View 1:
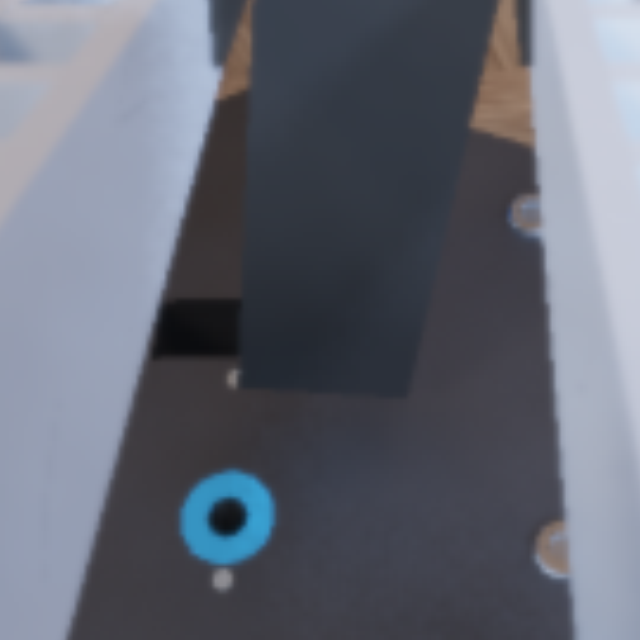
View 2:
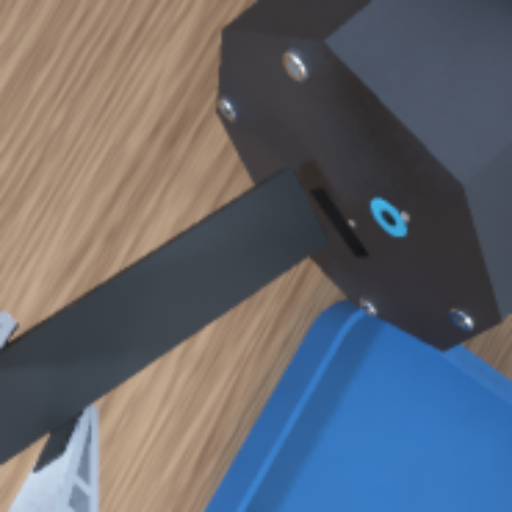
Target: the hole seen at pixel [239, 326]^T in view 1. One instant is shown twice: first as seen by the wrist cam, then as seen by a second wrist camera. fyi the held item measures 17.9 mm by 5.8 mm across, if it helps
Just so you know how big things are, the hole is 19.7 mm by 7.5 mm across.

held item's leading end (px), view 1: (324, 368)
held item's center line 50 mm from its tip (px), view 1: (361, 86)
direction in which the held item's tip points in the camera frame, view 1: [-0.10, 0.66, 0.75]
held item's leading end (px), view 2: (305, 205)
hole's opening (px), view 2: (339, 223)
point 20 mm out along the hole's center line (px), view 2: (277, 278)
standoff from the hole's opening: 8.2 mm
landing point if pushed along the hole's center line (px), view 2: (332, 181)
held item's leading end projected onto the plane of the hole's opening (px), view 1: (329, 403)
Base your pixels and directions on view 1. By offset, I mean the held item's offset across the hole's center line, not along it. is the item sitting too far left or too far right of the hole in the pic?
too far right
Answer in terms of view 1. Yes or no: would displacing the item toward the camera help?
No
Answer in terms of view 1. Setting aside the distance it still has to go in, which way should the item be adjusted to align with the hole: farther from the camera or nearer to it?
Farther
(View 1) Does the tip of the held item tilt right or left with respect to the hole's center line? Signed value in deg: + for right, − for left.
-7.4
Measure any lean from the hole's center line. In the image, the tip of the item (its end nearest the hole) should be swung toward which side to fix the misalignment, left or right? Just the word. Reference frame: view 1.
right
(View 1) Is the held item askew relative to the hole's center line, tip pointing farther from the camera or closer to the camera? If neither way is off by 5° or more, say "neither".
neither
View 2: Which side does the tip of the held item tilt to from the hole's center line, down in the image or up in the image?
down
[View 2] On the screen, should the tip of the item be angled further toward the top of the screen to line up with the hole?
Yes
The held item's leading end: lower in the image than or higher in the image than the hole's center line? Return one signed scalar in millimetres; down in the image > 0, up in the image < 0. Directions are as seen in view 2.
-8.0
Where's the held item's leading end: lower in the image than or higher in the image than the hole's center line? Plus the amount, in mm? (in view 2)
higher, 8.0 mm
